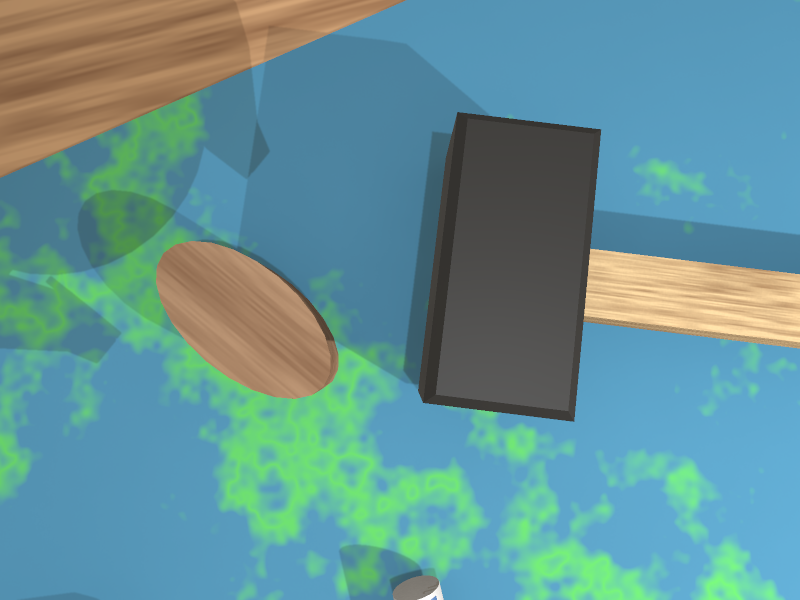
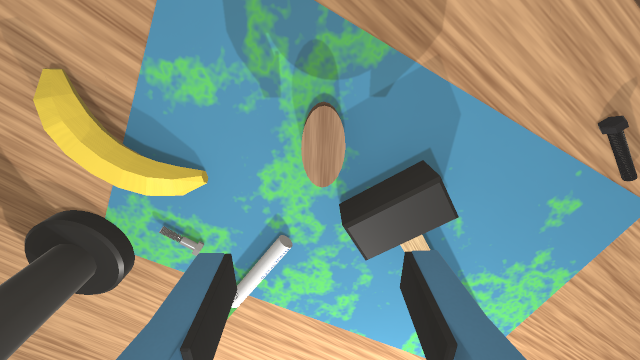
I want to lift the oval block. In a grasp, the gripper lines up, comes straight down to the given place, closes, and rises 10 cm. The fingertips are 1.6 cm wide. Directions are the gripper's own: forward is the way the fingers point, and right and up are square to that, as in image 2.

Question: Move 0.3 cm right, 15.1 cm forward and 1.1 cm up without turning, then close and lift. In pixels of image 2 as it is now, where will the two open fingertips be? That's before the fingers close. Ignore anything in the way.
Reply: (286, 134) and (356, 134)

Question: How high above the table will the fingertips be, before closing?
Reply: 0.5 cm

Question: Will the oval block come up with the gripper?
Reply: Yes
